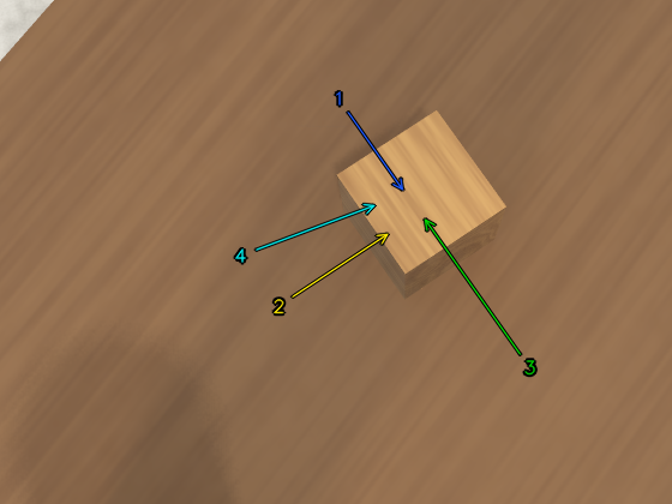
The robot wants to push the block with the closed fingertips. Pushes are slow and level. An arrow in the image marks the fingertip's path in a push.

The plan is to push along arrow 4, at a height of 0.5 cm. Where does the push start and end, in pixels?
From (256, 249) to (374, 205)

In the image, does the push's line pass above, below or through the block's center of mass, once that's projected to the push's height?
Above it

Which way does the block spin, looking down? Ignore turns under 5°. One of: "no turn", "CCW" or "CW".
CW
